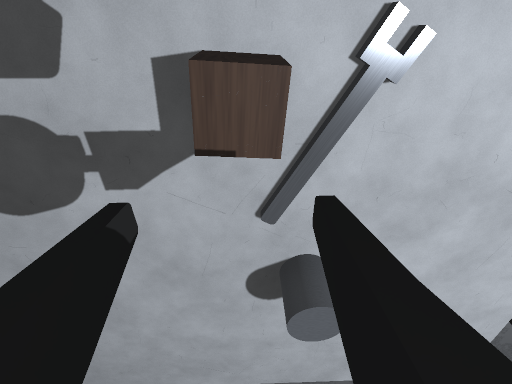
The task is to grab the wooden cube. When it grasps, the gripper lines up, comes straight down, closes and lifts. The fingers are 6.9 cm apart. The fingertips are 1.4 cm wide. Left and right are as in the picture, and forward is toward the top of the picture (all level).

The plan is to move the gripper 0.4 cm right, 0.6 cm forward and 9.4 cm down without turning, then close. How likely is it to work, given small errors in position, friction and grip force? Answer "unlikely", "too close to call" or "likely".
likely
